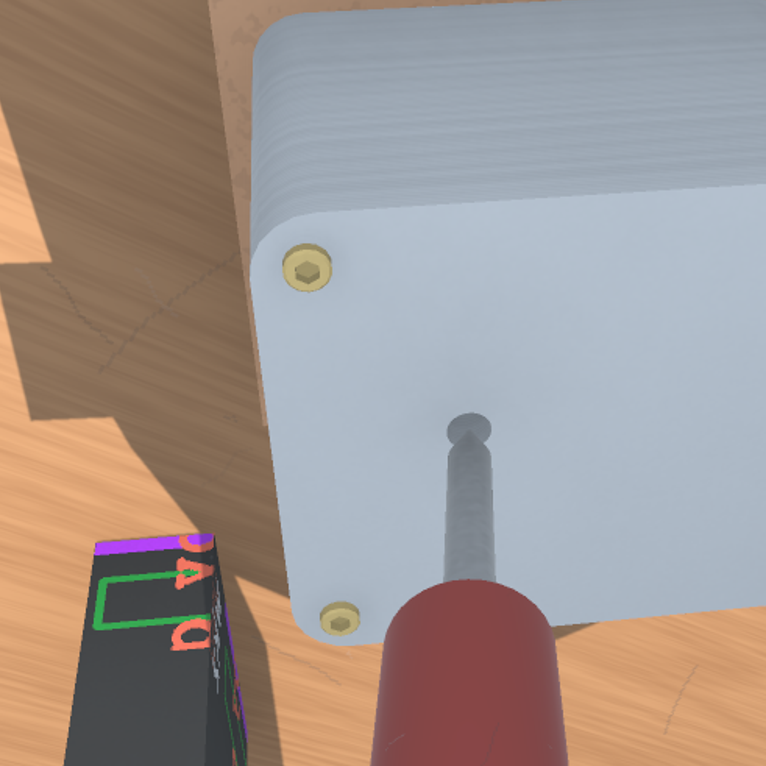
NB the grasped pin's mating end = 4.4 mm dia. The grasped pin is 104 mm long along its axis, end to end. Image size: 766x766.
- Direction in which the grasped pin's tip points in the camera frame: [0.00, -0.40, 0.92]
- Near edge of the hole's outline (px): [465, 413]
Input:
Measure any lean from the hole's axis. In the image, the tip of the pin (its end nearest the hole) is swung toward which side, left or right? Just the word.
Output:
right
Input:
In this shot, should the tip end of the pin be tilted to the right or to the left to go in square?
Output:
It should be tilted to the left.
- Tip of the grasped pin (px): [469, 432]
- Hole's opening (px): [469, 430]
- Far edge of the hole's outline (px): [472, 447]
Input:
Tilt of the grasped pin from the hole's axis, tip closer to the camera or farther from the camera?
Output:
Farther
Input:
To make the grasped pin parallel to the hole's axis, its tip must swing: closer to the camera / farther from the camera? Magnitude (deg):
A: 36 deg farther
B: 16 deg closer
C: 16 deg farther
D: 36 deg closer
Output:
B
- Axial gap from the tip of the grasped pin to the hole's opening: 0 mm
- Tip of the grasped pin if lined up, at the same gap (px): [469, 432]
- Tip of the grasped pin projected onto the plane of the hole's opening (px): [469, 430]
